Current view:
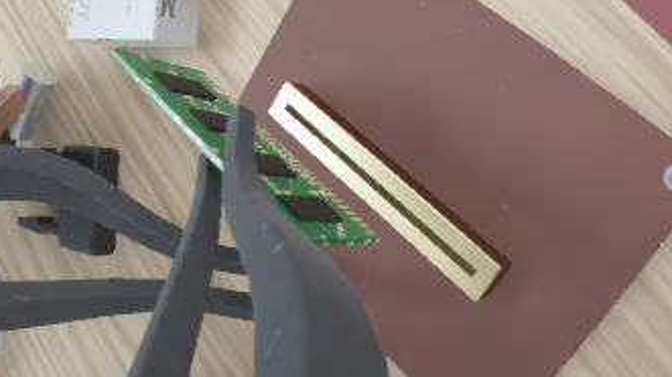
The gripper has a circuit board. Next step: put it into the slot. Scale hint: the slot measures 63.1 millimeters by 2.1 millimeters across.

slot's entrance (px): (373, 183)
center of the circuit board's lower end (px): (282, 150)
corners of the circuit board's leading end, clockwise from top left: (206, 73), (378, 234), (373, 240), (203, 79)
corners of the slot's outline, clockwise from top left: (289, 103), (475, 268), (469, 276), (285, 110)
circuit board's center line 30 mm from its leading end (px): (191, 134)
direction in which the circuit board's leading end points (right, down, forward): [0.59, 0.13, 0.80]
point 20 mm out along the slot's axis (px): (322, 186)
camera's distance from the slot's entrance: 17.4 cm
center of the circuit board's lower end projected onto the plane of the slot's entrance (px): (323, 150)
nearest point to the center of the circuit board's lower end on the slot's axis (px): (334, 186)
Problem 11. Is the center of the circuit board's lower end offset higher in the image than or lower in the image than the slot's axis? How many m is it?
higher, 0.0080 m
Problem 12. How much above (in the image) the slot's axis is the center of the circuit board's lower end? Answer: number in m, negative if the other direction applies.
0.0080
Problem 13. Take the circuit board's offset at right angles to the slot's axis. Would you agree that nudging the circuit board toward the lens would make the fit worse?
No
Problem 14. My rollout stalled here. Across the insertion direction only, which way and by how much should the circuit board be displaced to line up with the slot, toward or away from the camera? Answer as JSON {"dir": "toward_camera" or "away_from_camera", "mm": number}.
{"dir": "toward_camera", "mm": 13.8}
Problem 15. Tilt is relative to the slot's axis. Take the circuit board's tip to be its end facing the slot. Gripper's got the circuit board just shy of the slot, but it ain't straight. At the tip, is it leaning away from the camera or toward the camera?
Away
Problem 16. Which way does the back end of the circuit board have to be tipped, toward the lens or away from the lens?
Away from the lens
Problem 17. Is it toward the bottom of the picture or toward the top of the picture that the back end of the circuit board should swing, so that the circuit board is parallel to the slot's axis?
down
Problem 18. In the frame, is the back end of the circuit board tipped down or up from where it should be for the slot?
up
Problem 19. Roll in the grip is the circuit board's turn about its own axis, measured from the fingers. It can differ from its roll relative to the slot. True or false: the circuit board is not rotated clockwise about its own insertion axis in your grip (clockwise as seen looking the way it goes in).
True
